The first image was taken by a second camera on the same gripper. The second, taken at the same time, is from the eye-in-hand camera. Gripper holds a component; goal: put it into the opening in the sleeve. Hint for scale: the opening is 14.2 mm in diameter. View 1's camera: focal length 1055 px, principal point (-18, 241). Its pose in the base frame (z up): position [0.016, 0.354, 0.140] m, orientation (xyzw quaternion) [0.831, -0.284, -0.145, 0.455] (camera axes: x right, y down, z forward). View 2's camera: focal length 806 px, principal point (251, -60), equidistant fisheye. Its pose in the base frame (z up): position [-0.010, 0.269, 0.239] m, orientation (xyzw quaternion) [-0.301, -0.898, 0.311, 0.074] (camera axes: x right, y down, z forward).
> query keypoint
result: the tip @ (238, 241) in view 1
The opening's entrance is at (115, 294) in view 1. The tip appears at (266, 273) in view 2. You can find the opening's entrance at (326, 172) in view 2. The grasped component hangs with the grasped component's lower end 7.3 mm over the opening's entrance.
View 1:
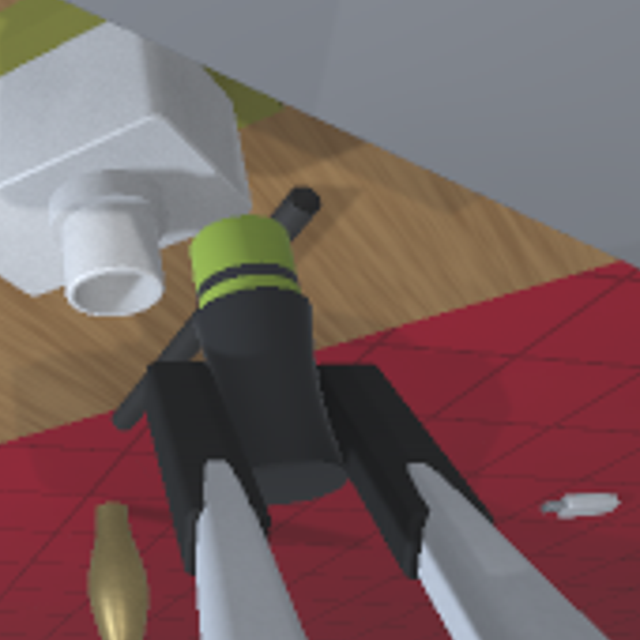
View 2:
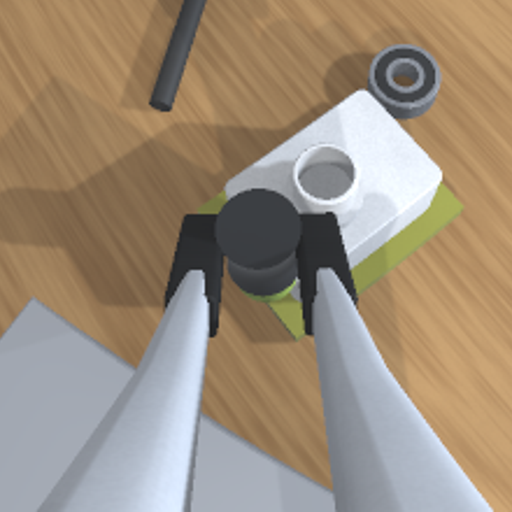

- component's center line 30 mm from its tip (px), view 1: (274, 438)
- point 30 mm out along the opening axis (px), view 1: (132, 464)
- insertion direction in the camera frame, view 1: [-0.02, -0.84, 0.54]
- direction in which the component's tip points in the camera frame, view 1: [-0.02, -0.84, 0.54]
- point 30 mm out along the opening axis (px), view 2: (330, 123)
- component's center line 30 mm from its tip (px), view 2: (259, 237)
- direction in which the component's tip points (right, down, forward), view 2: [0.06, 0.60, 0.80]
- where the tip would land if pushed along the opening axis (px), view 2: (267, 280)
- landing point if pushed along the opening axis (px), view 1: (230, 199)

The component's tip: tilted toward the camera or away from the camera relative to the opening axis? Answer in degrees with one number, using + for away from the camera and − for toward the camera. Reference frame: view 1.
0

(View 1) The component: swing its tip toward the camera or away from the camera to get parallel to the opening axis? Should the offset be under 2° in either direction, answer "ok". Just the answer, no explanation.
ok

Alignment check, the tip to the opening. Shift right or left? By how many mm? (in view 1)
left, 19.6 mm

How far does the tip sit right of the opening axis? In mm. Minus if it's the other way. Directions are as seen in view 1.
+19.6

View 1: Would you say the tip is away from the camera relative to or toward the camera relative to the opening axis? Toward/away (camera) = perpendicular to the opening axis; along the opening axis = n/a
toward

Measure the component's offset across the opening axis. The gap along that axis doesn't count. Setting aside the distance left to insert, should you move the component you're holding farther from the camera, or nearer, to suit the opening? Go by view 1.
Farther
